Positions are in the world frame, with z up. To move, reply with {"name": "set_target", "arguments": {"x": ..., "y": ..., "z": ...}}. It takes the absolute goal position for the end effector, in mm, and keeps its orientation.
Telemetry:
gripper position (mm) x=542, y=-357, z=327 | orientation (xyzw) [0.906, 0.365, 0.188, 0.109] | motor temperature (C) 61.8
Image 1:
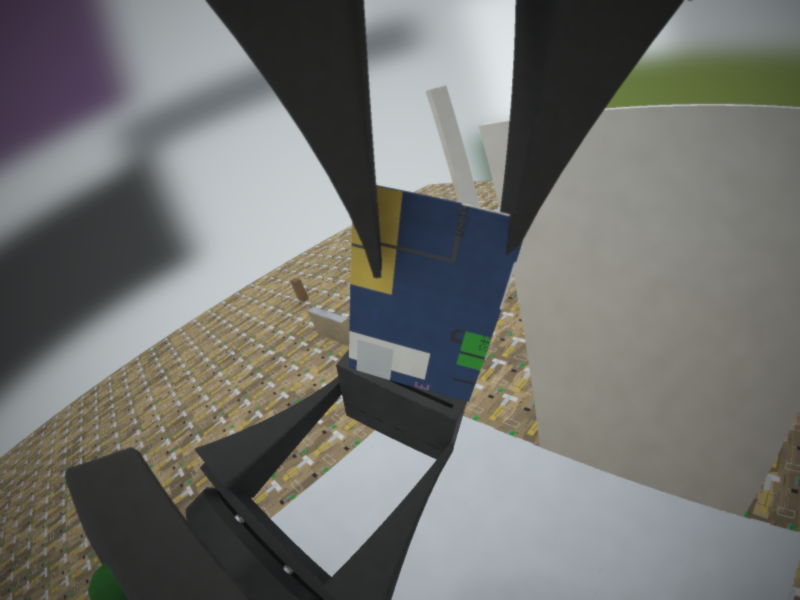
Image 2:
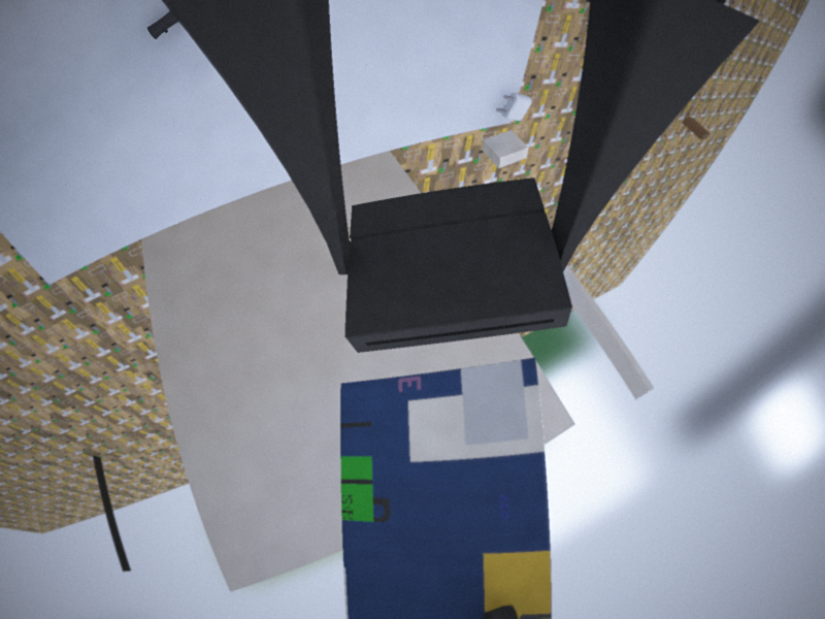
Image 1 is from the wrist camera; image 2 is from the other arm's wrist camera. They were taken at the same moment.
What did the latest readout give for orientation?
[0.906, 0.365, 0.188, 0.109]
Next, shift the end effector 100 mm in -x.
{"name": "set_target", "arguments": {"x": 442, "y": -357, "z": 327}}
